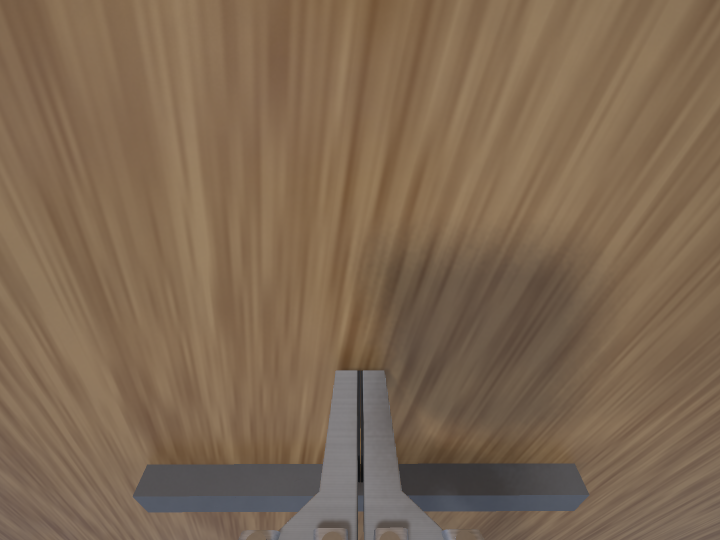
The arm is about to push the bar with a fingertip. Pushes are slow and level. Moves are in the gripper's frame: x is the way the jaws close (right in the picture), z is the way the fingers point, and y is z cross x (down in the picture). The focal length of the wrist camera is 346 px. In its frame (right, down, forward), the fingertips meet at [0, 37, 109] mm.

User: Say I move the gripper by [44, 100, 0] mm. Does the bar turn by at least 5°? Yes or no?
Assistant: Yes
